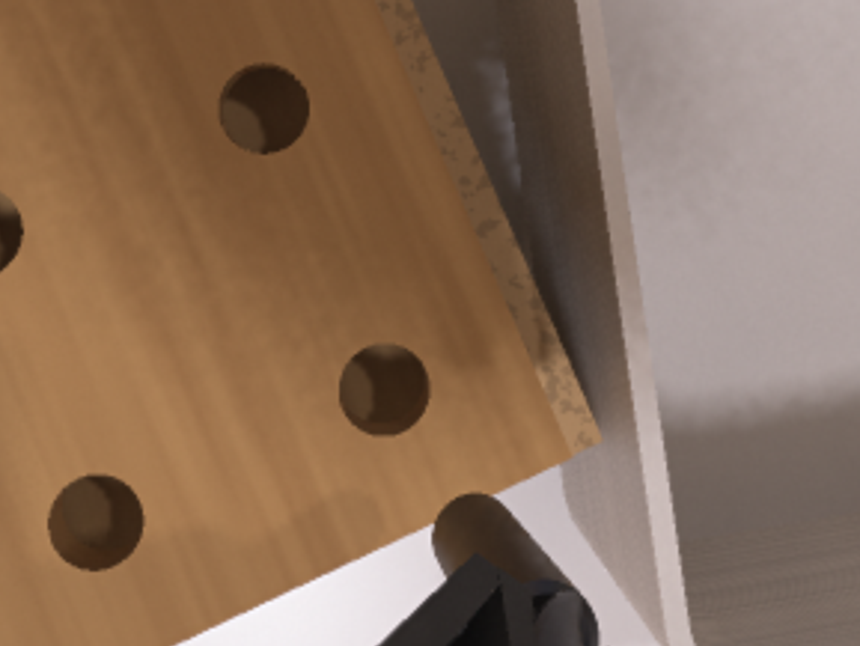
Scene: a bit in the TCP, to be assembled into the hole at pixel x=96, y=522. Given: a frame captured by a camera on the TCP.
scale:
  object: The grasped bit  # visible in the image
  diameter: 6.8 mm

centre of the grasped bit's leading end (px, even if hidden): [473, 535]
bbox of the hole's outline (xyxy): [47, 474, 143, 571]
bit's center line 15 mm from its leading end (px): [505, 583]
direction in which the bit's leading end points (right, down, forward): [-0.13, 0.14, 0.98]
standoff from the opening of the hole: 28.0 mm
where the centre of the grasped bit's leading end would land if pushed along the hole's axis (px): [442, 460]

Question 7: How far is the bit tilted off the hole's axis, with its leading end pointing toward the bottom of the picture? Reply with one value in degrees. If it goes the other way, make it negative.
3

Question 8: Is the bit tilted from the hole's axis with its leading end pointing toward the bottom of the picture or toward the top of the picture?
down

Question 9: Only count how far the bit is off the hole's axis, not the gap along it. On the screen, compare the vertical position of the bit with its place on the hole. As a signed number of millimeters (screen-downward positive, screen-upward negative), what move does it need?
+5.3 mm

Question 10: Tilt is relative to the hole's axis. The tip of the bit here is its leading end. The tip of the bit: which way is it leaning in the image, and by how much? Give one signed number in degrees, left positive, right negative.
2°

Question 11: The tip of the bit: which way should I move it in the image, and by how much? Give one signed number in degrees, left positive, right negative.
-2°
